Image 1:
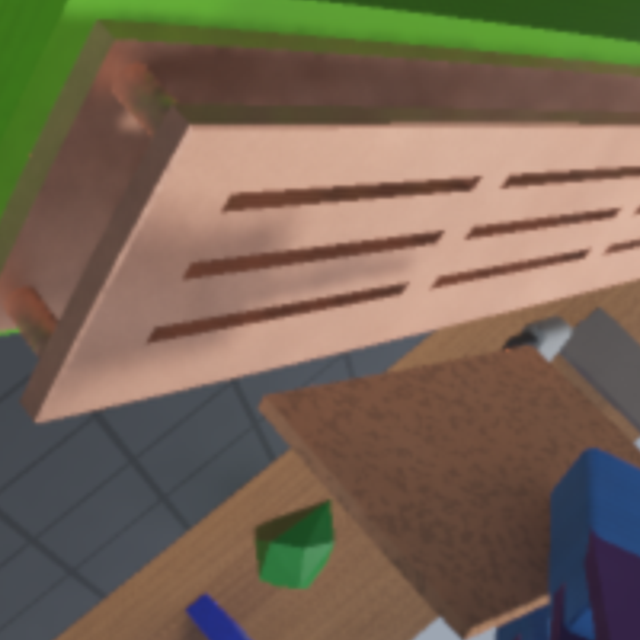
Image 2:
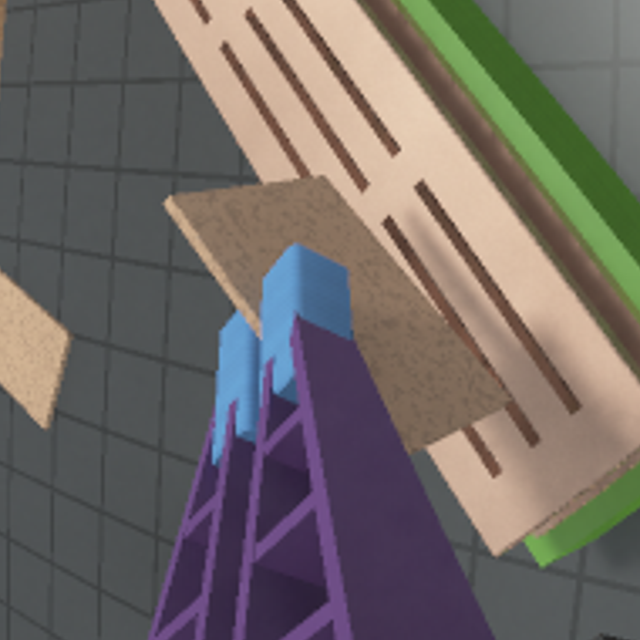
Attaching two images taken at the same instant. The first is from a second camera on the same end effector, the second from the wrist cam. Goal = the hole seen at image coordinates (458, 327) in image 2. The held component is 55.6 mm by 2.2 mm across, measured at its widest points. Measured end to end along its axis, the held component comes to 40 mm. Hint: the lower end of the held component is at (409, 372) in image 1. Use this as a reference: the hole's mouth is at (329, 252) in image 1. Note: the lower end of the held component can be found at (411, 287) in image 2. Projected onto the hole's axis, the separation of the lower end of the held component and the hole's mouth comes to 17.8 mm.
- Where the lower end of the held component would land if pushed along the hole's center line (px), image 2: (466, 282)
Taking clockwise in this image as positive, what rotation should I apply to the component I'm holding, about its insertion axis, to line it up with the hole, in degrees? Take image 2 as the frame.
+3°
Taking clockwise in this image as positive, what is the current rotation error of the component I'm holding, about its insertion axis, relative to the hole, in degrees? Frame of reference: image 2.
-3°
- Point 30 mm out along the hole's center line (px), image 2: (359, 340)
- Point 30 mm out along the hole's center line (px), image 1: (474, 404)
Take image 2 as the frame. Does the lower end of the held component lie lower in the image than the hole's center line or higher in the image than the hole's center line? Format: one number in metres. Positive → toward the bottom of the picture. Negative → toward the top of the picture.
-0.008
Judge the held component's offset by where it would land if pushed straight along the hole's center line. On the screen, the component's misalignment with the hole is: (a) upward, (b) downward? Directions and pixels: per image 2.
(a) upward
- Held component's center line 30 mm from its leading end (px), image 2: (300, 319)
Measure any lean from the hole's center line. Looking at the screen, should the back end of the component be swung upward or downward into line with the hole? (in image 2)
upward
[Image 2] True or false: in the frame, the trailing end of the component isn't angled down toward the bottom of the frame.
False
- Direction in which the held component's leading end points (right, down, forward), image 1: [-0.68, -0.59, 0.44]
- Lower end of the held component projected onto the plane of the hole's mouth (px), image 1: (328, 286)
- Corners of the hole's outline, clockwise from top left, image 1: (191, 262), (446, 229), (436, 244), (180, 280)
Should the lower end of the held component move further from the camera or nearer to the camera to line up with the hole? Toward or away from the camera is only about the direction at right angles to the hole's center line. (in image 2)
Further
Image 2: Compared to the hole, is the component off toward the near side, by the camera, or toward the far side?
Toward the near side, 3 mm.
